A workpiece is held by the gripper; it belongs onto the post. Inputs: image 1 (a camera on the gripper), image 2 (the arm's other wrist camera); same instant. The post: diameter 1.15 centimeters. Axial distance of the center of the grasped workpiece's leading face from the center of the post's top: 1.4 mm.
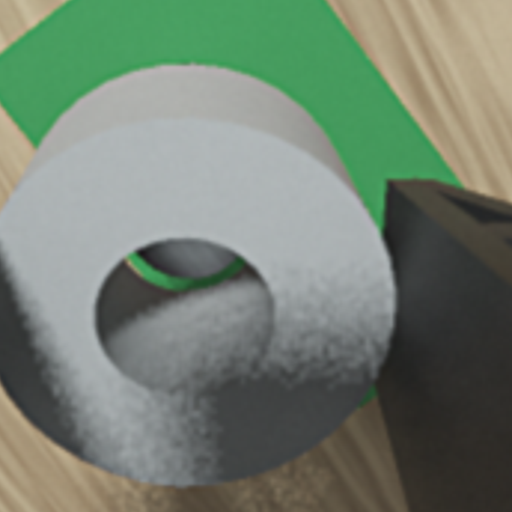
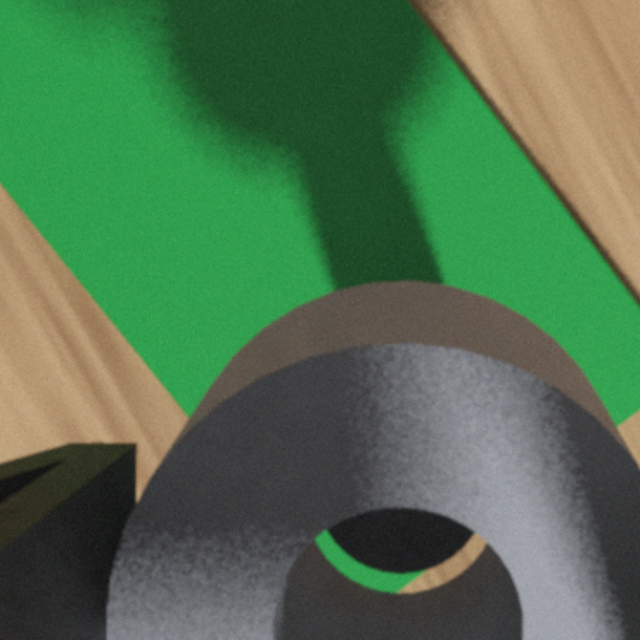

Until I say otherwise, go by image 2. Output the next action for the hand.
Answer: It's lined up and straight, so guide it straight on.
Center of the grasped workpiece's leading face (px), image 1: [186, 226]
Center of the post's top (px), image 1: [187, 221]
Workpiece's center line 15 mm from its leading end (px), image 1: [185, 298]
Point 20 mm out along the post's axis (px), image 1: [185, 320]
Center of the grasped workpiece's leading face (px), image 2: [402, 500]
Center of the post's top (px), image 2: [402, 491]
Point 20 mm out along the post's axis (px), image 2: [397, 628]
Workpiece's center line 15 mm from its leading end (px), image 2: [399, 598]
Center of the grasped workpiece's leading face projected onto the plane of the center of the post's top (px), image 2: [402, 492]
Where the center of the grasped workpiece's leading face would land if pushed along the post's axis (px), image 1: [186, 221]

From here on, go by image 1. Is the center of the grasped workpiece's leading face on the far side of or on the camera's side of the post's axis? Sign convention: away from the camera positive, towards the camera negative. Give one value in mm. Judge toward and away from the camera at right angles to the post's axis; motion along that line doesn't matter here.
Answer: -0.1
